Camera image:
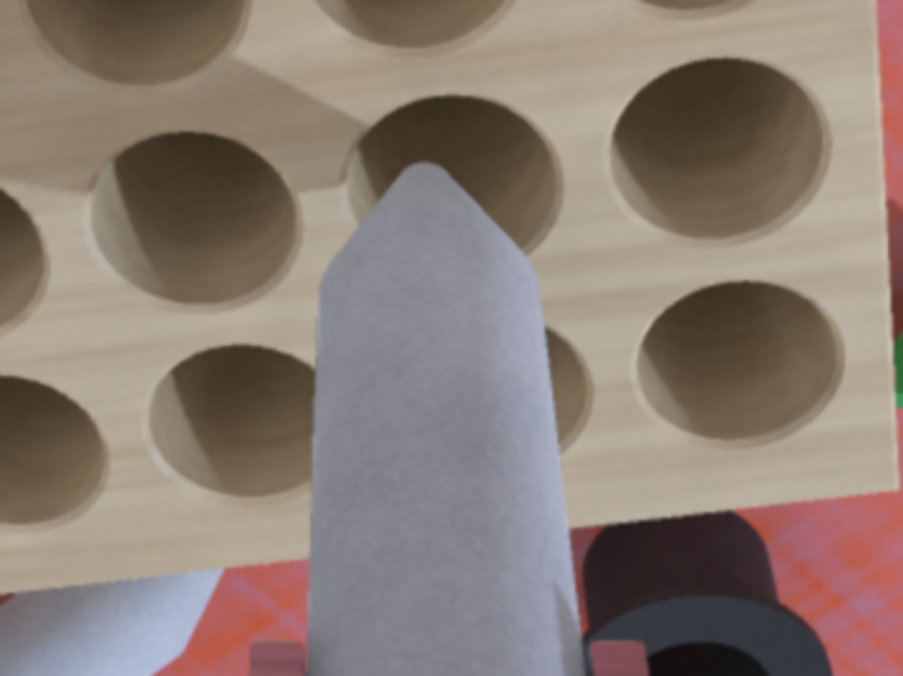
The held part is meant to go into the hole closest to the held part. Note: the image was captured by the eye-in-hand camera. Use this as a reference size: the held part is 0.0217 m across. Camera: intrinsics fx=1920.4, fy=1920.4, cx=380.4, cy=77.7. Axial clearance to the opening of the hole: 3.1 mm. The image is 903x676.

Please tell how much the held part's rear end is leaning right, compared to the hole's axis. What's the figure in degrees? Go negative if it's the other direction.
1
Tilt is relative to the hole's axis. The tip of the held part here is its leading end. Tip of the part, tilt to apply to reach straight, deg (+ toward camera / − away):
-4°
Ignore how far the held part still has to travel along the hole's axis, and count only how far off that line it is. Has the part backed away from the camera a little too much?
No
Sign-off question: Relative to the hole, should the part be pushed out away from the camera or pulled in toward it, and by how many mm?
Out away from the camera, 2.8 mm
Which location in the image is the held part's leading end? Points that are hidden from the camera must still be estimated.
x=423, y=183
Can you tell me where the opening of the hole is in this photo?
x=451, y=189
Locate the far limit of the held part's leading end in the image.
x=424, y=203
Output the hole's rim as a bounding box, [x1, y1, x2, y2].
[346, 98, 556, 276]
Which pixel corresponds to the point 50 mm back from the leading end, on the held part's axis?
x=439, y=537
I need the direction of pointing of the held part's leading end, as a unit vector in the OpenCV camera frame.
[-0.01, -0.55, 0.84]
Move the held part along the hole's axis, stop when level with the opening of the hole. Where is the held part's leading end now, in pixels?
x=423, y=168
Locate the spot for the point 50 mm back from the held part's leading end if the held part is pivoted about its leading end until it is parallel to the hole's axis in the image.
x=426, y=505
